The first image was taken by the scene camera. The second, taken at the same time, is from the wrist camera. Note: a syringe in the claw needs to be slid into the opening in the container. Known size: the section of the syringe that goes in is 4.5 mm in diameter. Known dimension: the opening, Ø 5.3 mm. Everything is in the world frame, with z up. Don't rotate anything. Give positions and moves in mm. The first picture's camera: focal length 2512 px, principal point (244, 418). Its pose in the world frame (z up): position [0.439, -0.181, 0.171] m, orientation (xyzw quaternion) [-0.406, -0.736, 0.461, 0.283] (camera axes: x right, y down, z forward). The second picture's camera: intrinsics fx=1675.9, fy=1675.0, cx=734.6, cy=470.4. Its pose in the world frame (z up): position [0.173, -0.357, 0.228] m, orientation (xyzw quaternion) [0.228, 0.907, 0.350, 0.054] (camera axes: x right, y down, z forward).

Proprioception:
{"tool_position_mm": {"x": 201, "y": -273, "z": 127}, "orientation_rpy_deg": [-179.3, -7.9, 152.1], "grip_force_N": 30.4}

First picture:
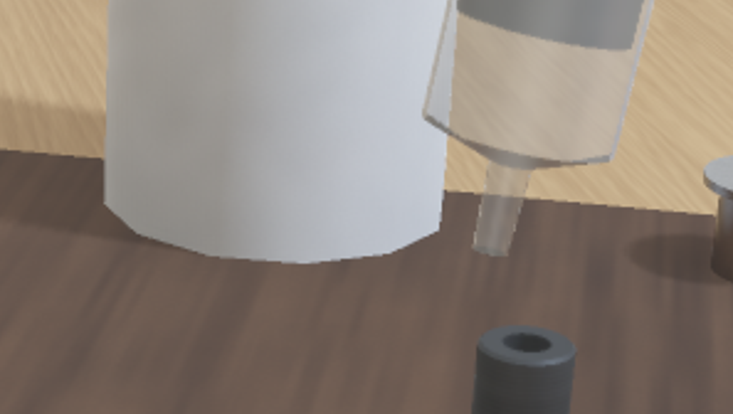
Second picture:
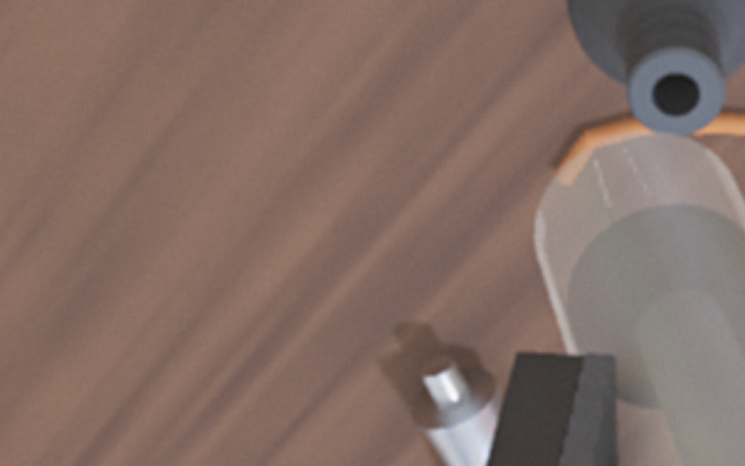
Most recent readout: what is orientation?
[-179.3, -7.9, 152.1]
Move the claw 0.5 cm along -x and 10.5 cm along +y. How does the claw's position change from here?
{"x": -5, "y": 105, "z": 0}
